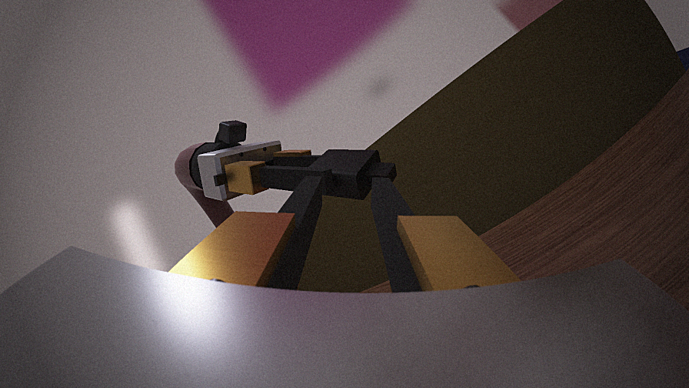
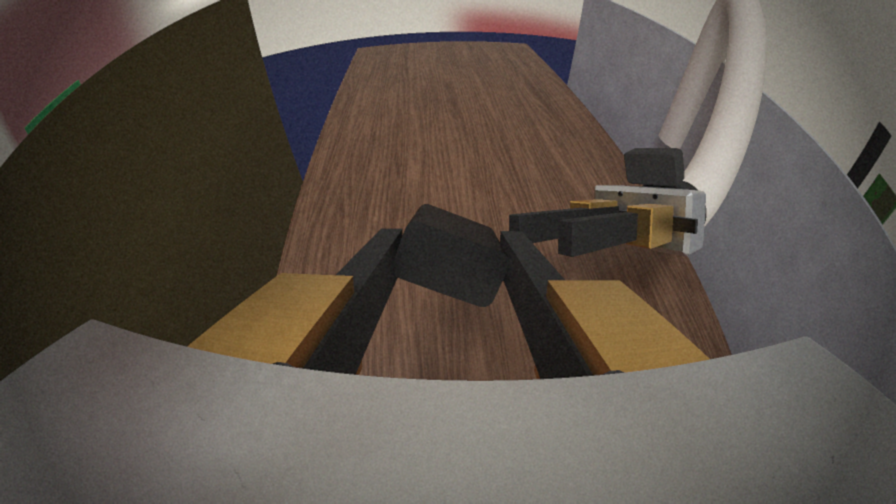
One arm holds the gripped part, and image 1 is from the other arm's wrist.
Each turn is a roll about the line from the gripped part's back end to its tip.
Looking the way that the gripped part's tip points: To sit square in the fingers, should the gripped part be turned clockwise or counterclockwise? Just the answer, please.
Counterclockwise

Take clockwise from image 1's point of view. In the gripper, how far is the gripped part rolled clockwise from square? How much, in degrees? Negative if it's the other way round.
-20

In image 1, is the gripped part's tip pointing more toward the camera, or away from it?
Toward

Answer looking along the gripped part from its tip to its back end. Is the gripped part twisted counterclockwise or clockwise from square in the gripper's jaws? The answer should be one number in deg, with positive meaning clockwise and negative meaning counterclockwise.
-20

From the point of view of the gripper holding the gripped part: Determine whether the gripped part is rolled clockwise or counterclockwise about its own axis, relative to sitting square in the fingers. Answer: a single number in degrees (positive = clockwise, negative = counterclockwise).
20
